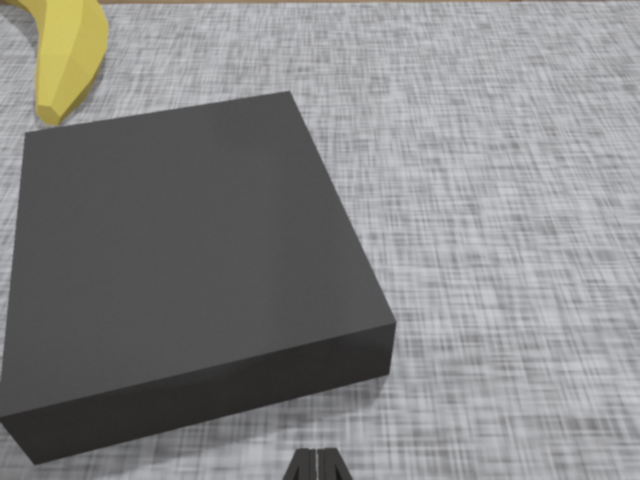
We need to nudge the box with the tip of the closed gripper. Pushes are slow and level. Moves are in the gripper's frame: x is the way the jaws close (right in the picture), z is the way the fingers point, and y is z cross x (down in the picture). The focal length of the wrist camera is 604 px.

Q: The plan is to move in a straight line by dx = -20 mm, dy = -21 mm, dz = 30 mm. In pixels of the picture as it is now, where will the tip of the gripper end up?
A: (244, 333)

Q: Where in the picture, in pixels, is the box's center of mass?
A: (187, 240)

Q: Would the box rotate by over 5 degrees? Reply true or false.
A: false

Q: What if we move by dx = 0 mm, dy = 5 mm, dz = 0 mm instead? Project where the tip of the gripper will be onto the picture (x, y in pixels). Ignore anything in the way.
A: (317, 476)
